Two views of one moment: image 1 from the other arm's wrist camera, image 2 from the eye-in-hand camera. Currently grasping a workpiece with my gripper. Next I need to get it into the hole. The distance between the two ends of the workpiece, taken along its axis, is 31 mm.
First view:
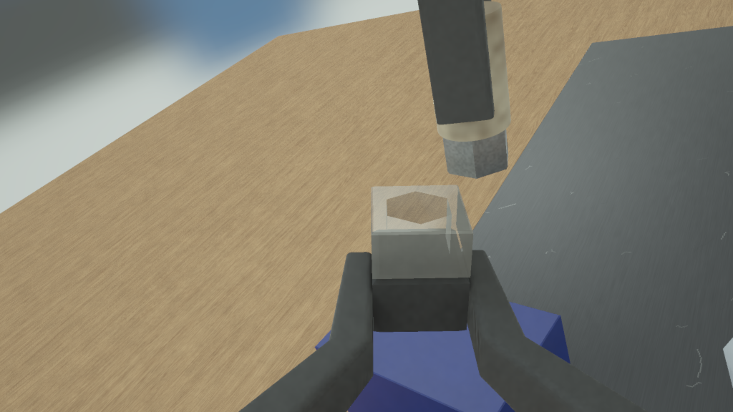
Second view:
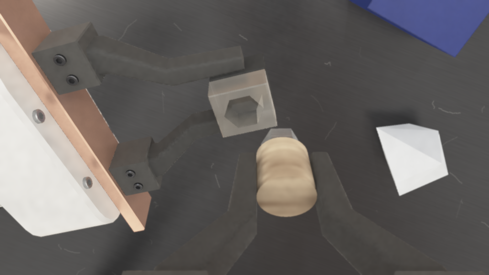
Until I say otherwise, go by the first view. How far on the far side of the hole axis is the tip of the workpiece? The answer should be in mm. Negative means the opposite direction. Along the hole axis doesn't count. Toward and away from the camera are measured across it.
+12
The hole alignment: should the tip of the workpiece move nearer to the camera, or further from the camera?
nearer
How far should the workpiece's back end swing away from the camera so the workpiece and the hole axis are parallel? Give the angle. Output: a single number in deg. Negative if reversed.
+2
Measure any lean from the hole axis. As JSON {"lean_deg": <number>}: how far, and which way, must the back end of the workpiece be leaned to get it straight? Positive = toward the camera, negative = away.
{"lean_deg": -2}
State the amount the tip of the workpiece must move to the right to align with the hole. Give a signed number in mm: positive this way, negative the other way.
-12
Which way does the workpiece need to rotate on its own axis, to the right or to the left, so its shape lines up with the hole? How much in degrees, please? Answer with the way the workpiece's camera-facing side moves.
13° right
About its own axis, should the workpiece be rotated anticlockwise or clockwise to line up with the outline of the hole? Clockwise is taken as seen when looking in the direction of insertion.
anticlockwise
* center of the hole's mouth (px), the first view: [418, 206]
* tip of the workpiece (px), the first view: [478, 164]
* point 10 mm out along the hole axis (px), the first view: [418, 159]
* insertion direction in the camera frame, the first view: [0.03, 0.89, 0.45]
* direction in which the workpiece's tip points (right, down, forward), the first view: [0.19, 0.87, 0.45]
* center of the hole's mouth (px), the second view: [243, 112]
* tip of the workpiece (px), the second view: [280, 142]
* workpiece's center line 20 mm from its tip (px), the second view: [284, 174]
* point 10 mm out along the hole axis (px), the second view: [244, 129]
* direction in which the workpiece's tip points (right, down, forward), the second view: [0.03, -0.49, 0.87]
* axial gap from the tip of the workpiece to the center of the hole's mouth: 4 mm
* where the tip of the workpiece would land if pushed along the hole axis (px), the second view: [279, 134]
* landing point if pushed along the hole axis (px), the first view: [477, 183]
